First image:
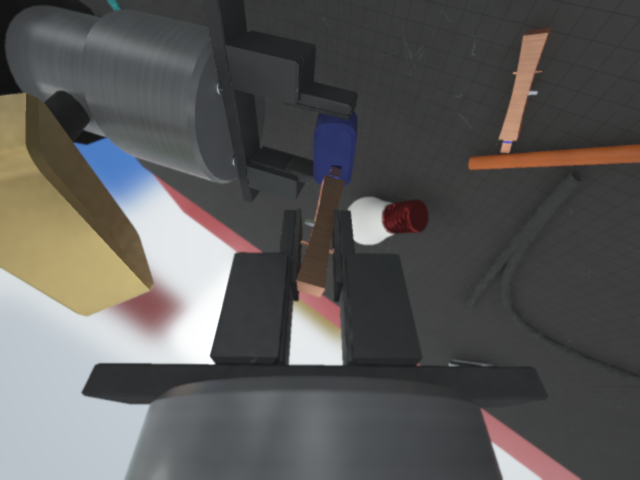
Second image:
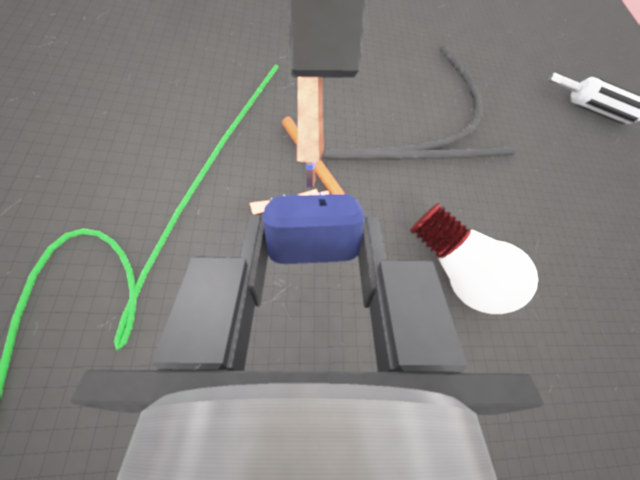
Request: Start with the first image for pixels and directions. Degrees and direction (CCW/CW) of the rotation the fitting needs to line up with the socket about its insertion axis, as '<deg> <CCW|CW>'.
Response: 14 CCW

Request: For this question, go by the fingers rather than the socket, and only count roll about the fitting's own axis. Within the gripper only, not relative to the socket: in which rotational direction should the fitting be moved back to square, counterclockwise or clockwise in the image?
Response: Counterclockwise

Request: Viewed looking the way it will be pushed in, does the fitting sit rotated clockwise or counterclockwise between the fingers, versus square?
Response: clockwise

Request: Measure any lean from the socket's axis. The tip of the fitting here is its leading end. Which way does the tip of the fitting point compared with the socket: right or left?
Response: Right

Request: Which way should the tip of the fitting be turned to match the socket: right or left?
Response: Left

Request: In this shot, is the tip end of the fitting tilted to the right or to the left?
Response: It's tilted to the right.

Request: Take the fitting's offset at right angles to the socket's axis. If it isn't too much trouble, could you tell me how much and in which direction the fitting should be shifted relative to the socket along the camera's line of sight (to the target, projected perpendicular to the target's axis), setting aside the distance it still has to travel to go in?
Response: 3.6 mm away from the camera

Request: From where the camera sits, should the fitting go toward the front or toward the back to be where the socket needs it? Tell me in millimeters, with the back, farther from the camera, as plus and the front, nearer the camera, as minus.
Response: +3.6 mm

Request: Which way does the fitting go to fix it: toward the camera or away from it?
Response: Away from the camera, 3.6 mm.
